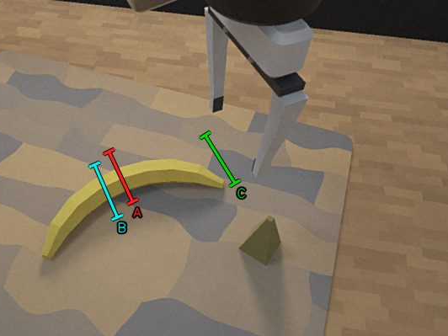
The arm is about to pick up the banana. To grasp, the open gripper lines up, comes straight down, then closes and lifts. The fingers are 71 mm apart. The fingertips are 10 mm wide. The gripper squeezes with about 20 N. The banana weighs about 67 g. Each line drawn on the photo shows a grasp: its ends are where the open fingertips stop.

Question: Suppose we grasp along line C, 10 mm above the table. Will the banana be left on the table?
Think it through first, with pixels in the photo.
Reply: Open fingertips: (205, 135) and (234, 183)
Way in: clear.
Between the pads: nothing. They close 7 mm to the side of it.
Answer: Yes.
